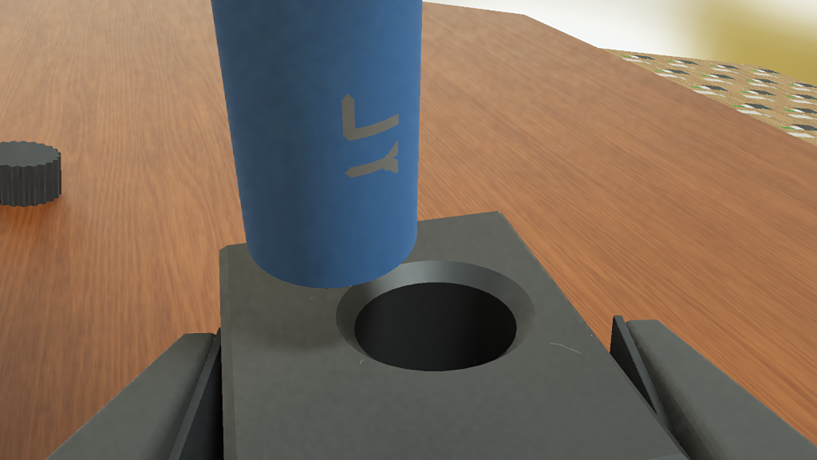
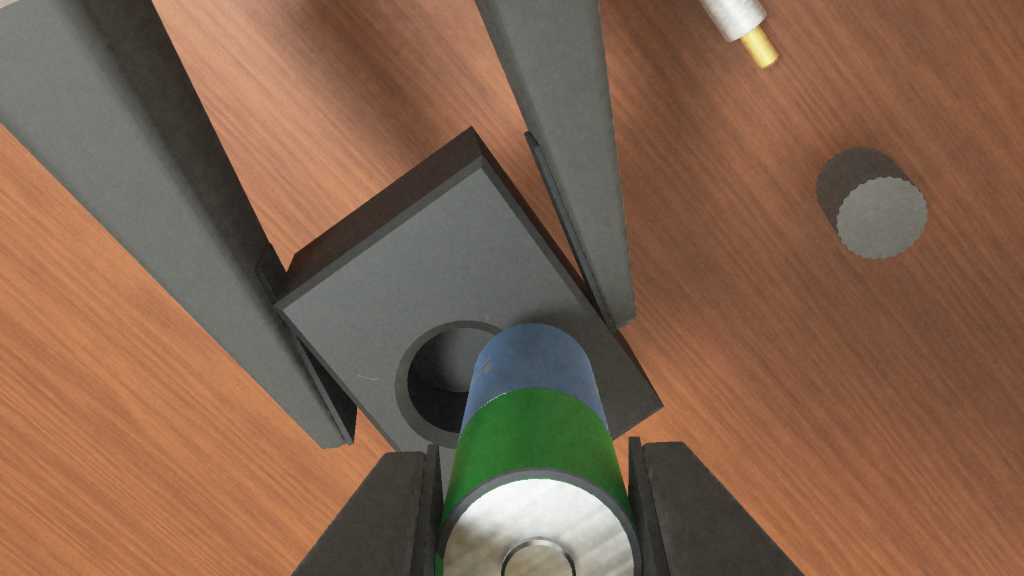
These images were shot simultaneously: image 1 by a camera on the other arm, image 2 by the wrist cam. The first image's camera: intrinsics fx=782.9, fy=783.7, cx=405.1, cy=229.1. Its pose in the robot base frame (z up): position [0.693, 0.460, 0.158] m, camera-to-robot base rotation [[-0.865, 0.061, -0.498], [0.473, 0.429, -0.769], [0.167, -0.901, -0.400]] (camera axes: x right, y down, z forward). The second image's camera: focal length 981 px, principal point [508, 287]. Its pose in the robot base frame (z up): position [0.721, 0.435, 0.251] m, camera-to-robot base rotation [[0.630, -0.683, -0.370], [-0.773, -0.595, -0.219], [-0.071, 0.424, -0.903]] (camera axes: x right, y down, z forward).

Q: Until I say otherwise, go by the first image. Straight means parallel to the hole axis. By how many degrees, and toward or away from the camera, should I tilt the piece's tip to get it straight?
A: 10.5 degrees, toward the camera.
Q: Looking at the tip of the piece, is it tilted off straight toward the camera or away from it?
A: Away
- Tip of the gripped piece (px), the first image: [332, 234]
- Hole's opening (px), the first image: [434, 309]
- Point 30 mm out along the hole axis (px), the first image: [431, 50]
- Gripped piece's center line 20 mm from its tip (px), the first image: [322, 63]
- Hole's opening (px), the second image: [465, 386]
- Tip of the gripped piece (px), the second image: [532, 381]
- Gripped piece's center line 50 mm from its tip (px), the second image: [536, 505]
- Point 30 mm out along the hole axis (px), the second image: [475, 475]
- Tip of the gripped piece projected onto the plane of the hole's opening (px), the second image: [525, 356]
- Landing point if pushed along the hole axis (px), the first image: [338, 315]
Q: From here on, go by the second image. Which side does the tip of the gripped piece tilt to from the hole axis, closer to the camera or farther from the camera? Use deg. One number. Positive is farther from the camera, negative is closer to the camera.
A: +9.7
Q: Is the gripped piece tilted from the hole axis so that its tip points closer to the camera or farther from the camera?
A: Farther
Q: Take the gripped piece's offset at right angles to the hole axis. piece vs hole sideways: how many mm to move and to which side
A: 10.6 mm, left
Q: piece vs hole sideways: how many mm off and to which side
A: 10.6 mm, right
